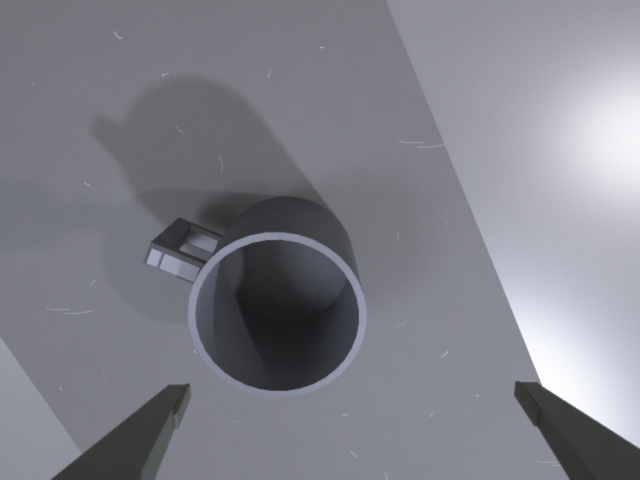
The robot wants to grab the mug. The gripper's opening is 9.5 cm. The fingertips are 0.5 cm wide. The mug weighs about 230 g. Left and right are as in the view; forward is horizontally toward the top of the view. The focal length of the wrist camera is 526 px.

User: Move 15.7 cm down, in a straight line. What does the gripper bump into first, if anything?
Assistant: The mug

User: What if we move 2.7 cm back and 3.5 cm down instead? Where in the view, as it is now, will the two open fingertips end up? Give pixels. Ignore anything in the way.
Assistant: (217, 403) and (473, 401)

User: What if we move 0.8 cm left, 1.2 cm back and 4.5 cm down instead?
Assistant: (198, 353) and (447, 351)

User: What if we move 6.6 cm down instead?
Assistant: (227, 304) and (456, 302)

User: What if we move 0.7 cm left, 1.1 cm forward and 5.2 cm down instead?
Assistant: (200, 292) and (448, 291)
